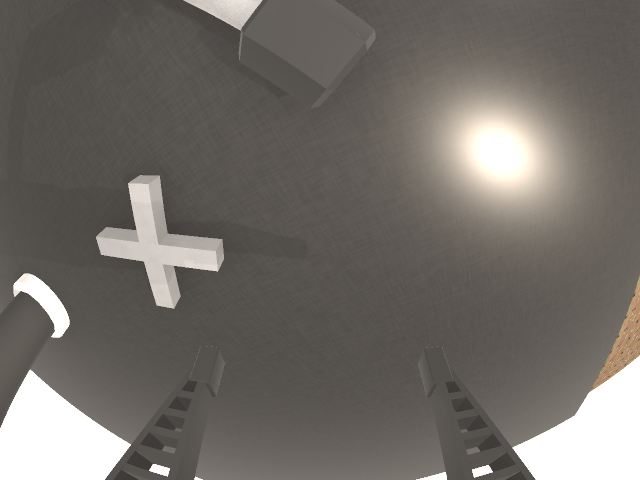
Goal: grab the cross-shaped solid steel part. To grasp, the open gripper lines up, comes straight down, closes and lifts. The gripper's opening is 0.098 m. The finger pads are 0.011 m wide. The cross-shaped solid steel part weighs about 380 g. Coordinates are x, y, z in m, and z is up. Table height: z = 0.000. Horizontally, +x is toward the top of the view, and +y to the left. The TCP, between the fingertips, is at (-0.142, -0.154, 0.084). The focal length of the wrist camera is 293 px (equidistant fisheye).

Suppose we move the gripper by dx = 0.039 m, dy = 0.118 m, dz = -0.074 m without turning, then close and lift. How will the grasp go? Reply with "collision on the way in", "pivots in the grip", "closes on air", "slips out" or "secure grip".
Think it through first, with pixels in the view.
Open fingertips: (98, 220) and (211, 217)
Their height above the table: 0.010 m
Way in: clear.
The fingers overlap it by 0.005 m from their tips.
Width at the pads: 0.017 m
Once gripped, the pads press on it head-on.
Weight: about 380 g
Center of mass: (155, 247), 0.025 m horizontally from the middle of where it's gripped
The pads can hold that.
Answer: secure grip
